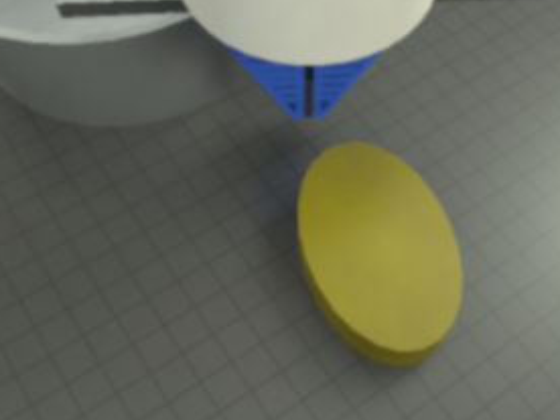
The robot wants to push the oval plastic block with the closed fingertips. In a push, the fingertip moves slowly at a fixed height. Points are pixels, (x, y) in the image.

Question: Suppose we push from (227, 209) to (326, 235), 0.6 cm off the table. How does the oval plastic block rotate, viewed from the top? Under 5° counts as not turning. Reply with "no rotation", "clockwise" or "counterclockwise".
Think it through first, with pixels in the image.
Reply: In the image, it goes mostly right.
The center of mass is at (376, 249).
The push's line passes through the center of mass.
Pushing right, through the center of mass, slides it with almost no turn.
Answer: no rotation
